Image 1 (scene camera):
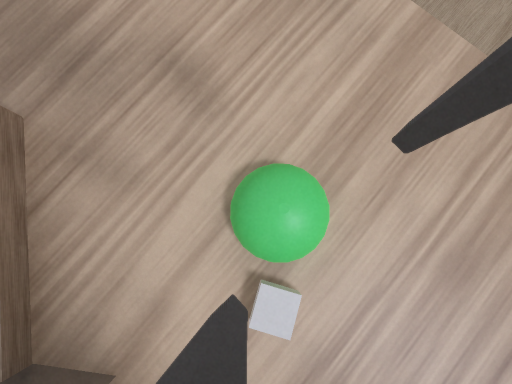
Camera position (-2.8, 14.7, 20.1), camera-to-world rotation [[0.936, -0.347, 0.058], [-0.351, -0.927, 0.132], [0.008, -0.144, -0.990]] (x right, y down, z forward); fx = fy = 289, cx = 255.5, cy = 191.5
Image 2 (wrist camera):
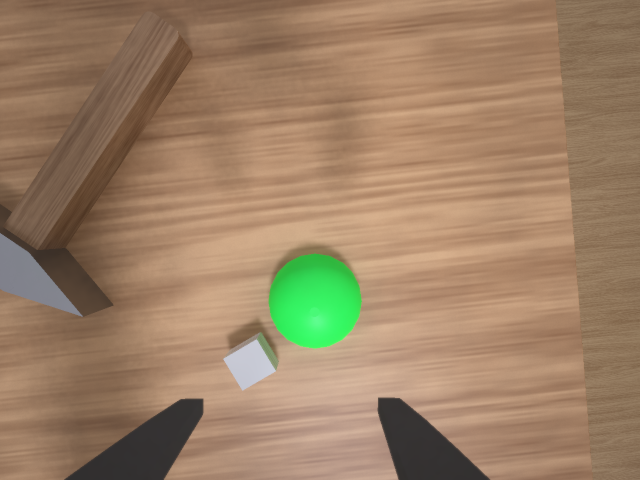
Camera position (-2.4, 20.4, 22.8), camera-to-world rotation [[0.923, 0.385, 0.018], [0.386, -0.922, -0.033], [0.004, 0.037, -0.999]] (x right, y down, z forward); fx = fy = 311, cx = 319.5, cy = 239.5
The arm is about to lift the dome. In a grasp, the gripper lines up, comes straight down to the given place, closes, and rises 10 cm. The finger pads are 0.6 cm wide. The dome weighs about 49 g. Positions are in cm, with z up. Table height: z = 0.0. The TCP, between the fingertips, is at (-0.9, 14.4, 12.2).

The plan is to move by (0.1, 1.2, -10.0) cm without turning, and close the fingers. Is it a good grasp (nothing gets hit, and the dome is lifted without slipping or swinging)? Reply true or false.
false
